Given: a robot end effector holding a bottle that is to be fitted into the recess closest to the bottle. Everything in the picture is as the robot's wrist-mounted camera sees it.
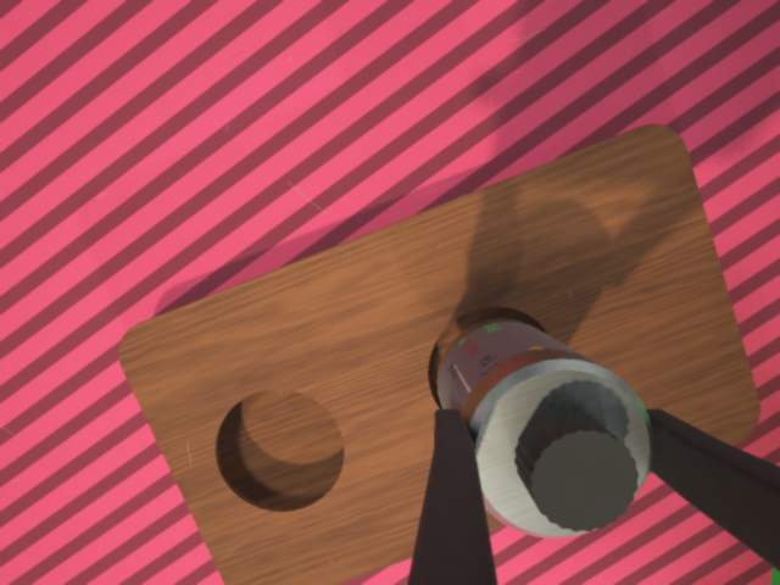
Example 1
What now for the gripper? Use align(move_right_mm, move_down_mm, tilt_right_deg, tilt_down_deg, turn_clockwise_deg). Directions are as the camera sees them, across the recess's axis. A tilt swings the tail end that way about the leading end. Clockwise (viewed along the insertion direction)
align(2.4, 2.3, 0, 0, 0)
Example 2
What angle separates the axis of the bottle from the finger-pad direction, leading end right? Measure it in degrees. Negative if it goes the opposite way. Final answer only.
0
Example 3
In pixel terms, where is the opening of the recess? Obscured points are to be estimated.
[494, 372]
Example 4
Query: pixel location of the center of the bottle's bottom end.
[498, 378]
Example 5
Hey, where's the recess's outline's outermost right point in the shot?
[560, 372]
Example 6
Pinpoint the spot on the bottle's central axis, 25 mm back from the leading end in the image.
[518, 403]
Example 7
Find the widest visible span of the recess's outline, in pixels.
133
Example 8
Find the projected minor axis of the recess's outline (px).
127
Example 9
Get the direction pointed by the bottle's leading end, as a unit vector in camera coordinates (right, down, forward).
[0.00, -0.14, 0.99]
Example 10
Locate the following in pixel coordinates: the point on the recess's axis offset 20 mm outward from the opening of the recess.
[507, 388]
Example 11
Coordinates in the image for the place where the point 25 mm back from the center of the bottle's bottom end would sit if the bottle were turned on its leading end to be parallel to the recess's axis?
[518, 403]
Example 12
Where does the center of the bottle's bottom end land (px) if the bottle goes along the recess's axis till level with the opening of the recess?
[487, 366]
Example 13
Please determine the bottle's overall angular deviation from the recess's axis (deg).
0
